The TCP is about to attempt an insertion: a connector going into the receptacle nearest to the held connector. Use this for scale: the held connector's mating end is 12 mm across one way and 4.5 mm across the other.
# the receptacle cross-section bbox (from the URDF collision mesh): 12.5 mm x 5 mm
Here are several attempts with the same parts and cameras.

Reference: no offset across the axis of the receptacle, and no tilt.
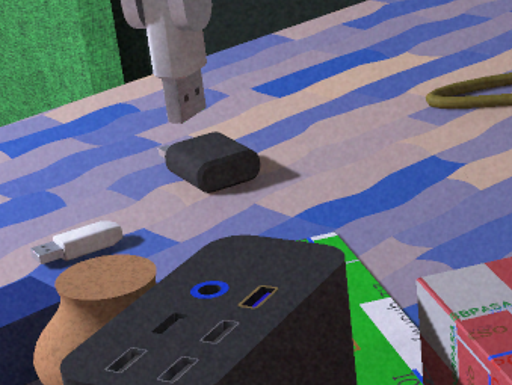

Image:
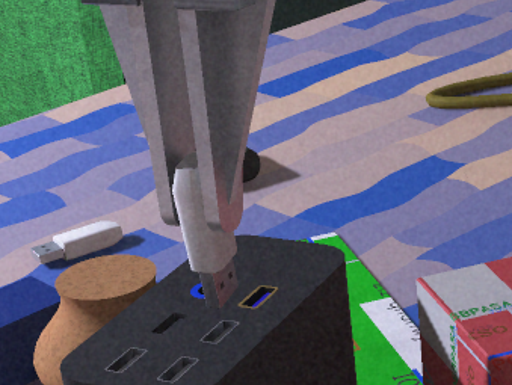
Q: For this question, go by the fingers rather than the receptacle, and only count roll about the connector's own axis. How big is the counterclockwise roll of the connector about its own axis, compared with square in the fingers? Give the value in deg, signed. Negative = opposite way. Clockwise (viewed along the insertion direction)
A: 4

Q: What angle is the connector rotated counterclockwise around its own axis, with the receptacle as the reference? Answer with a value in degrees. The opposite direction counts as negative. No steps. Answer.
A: 4

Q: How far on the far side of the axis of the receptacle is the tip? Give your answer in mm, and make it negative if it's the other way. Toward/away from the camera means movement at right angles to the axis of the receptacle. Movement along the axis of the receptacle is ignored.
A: 4
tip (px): (223, 296)
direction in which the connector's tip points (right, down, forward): [0.15, 0.81, 0.56]

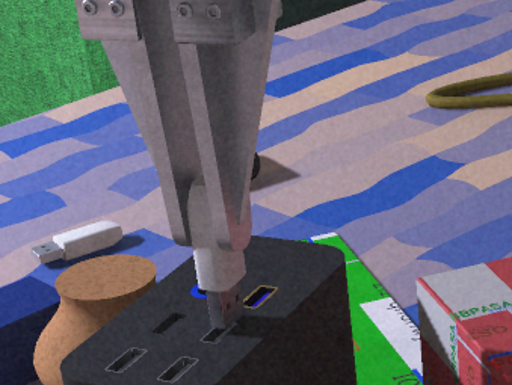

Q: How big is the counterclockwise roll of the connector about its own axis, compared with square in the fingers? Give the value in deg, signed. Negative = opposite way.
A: 0

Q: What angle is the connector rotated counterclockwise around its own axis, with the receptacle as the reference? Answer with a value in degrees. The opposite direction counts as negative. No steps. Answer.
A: 2

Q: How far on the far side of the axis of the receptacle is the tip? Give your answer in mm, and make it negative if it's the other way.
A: 4
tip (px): (228, 319)
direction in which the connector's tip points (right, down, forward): [0.10, 0.87, 0.49]

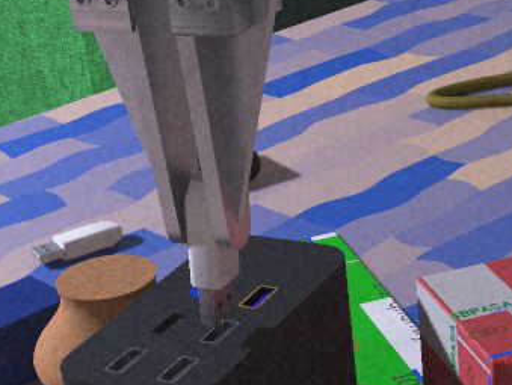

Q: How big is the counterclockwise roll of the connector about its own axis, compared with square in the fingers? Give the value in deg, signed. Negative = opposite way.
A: 0

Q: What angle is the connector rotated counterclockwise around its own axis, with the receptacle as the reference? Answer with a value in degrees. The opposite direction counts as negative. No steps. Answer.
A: 2

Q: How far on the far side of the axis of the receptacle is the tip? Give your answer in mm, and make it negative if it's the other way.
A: -2
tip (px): (218, 317)
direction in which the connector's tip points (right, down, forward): [0.03, 0.86, 0.51]

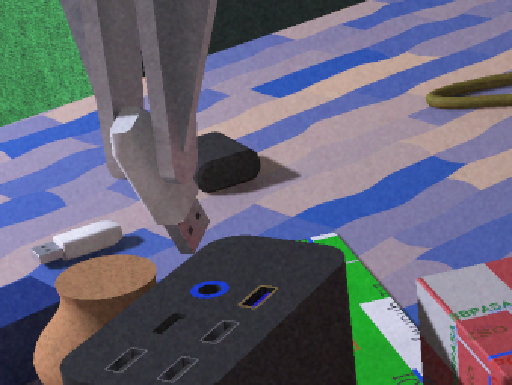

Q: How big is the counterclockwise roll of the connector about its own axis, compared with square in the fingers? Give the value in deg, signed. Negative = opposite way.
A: 1

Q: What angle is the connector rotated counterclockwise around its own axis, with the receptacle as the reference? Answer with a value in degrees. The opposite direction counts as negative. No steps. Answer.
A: 3

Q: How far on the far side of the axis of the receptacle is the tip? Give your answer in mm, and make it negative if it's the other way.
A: -4
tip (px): (195, 237)
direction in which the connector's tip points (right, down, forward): [0.34, 0.62, 0.71]

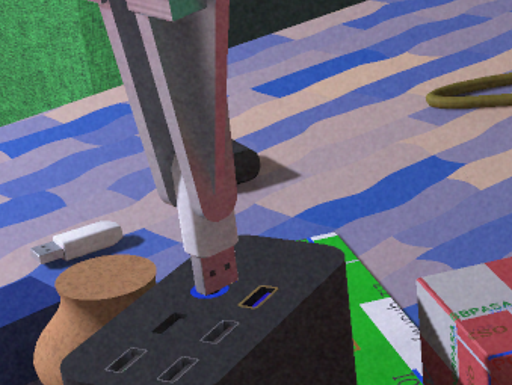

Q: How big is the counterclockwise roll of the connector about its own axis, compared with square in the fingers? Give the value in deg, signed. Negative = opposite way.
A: 0

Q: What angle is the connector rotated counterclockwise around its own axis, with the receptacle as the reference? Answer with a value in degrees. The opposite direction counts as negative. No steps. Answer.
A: -19

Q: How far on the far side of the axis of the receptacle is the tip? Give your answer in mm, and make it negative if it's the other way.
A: 2
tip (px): (217, 286)
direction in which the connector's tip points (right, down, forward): [0.10, 0.87, 0.49]

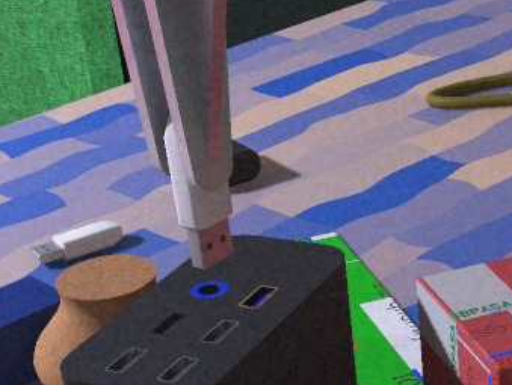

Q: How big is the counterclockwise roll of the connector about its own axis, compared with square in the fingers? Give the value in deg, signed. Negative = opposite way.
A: 12

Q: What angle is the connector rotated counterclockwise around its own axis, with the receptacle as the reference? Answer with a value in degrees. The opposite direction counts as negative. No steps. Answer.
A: -11

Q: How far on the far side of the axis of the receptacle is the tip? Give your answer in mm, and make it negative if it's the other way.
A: -4
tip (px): (213, 259)
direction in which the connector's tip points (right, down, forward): [0.12, 0.87, 0.48]

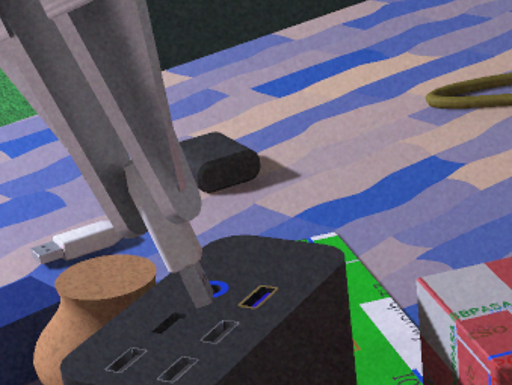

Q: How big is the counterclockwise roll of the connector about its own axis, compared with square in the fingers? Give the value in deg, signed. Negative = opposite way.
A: 32

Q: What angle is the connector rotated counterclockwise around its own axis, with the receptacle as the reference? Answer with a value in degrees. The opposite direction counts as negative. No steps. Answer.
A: 32

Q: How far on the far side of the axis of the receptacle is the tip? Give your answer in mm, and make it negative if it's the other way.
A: -4
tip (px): (205, 300)
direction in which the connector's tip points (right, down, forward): [0.41, 0.86, 0.31]
